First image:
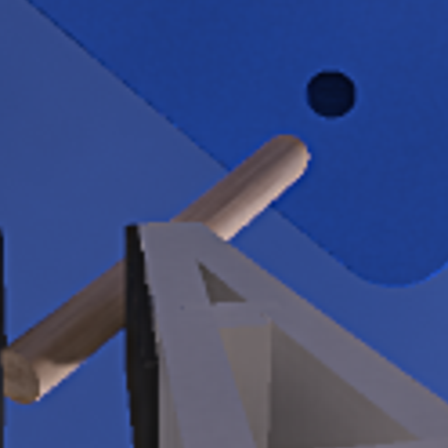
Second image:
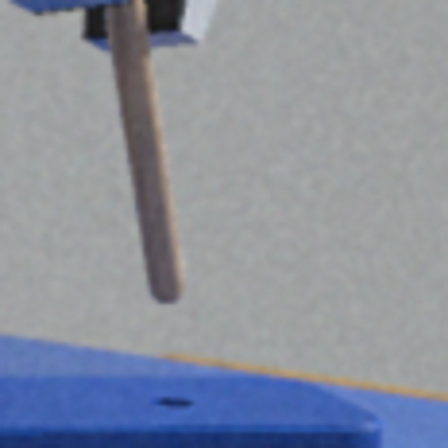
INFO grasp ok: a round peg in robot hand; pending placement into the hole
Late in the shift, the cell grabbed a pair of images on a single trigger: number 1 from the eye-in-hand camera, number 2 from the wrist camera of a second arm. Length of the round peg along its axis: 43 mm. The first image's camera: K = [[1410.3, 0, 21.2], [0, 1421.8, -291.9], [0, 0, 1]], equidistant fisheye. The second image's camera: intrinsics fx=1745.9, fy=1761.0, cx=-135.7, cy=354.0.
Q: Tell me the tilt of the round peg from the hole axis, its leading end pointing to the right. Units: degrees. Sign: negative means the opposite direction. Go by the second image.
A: 11
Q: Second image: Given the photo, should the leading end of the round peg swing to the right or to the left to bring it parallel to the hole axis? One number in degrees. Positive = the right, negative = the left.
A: -11
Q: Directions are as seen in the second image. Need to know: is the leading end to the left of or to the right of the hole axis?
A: Left
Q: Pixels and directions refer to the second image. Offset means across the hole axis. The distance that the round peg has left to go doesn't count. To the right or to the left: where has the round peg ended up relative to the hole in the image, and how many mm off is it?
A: To the left, 1.0 mm
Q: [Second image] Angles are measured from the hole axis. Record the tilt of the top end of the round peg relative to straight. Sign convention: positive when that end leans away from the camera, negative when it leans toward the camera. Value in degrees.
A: -18°
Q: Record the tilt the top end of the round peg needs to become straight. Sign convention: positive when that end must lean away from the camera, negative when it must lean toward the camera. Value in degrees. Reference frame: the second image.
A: 18°
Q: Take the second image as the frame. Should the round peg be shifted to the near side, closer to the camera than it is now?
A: No
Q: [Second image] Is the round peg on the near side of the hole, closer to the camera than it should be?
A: Yes
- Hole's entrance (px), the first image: x=330, y=94
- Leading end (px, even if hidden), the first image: x=295, y=148
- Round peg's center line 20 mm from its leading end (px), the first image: x=185, y=242
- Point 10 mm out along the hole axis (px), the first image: x=323, y=136
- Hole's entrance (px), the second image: x=172, y=402
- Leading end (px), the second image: x=169, y=302
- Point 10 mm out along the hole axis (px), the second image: x=177, y=318
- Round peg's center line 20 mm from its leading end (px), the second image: x=144, y=140
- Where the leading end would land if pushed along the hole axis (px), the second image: x=164, y=405
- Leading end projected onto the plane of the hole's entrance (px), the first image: x=305, y=97
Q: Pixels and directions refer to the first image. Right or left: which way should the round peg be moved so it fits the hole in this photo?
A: right
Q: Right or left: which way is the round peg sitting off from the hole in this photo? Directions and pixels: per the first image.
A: left
